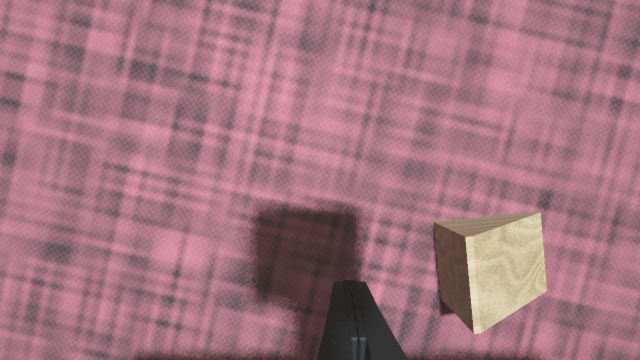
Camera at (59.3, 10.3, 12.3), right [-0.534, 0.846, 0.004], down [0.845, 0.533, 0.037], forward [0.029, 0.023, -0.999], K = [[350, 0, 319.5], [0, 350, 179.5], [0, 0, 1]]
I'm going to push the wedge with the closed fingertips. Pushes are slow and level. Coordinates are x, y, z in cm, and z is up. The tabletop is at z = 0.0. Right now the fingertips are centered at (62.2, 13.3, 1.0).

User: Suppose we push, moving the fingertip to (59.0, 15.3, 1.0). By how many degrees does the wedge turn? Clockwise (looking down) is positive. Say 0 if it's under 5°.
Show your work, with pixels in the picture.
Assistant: The push goes from (348, 290) to (453, 242).
In the picture, it goes mostly right.
The center of mass is at (487, 263).
The push's line passes above the center of mass.
Pushing right, above the center of mass, turns it clockwise.
Answer: 9

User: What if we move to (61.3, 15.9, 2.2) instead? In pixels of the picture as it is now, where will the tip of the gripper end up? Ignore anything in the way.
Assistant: (444, 327)
